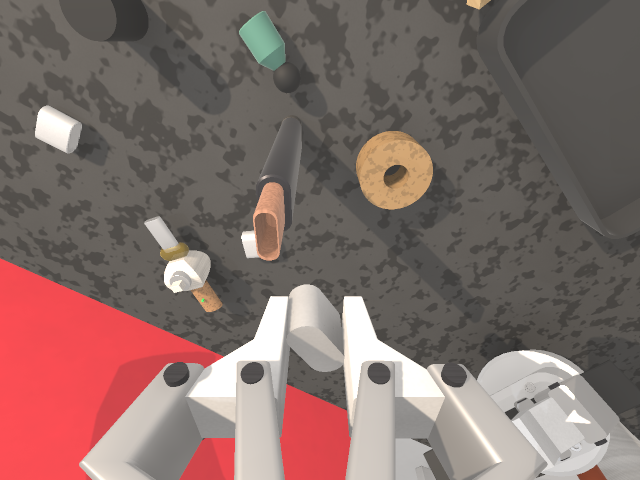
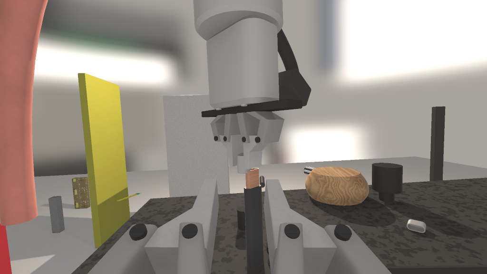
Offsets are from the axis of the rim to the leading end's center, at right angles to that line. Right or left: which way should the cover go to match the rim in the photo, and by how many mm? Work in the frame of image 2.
Right, 7.2 mm
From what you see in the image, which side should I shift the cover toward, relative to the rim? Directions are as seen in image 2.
The right
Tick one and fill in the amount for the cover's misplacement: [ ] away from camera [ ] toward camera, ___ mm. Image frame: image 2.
Toward camera, 25.0 mm
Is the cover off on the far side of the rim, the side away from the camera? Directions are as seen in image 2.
No
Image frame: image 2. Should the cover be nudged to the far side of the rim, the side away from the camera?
Yes
